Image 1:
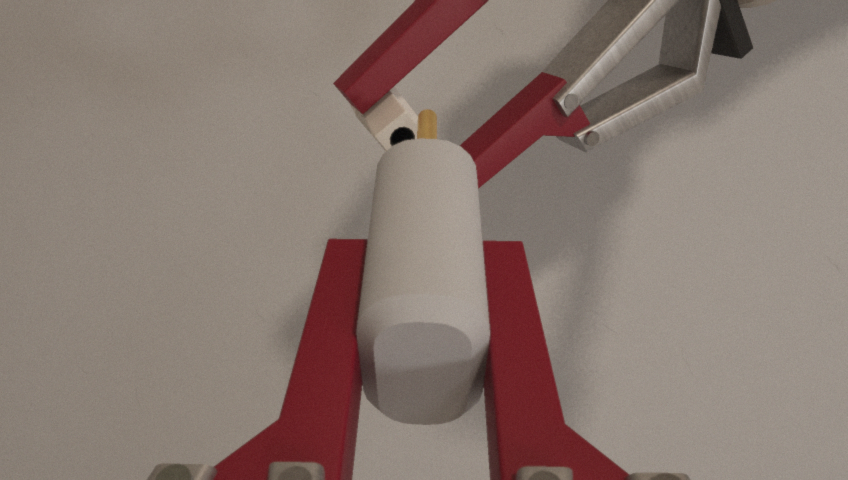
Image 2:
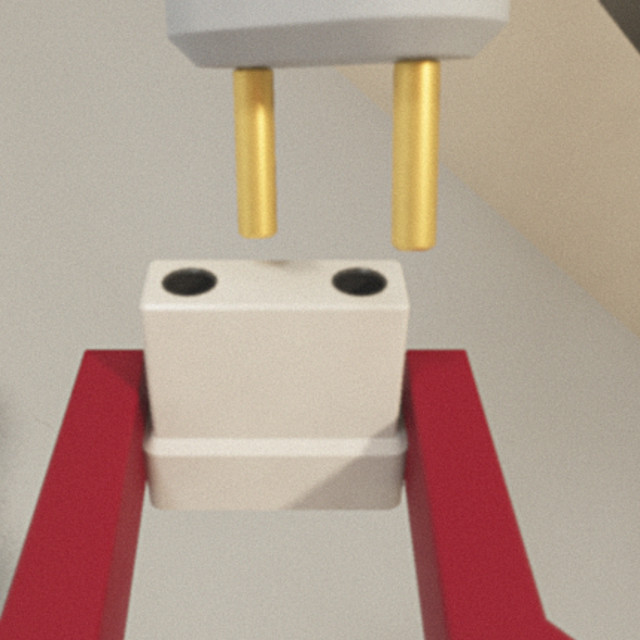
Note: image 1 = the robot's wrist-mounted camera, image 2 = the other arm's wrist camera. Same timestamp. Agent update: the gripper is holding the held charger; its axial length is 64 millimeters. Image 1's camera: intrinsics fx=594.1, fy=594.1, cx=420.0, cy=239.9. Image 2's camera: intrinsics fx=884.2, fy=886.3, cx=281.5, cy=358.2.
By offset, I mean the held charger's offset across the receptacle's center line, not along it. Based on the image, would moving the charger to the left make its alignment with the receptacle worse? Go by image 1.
Yes
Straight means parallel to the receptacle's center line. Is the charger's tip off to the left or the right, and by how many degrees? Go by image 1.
The right, 16°
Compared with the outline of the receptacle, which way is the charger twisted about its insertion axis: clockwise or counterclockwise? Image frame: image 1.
It's twisted clockwise.
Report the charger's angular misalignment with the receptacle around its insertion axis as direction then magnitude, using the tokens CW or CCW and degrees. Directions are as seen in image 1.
CW 34
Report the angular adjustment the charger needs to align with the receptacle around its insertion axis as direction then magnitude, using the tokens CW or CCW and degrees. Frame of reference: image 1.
CCW 34
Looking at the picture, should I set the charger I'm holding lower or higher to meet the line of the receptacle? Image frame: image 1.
lower
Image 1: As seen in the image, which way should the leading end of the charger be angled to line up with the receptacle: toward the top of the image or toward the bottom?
bottom
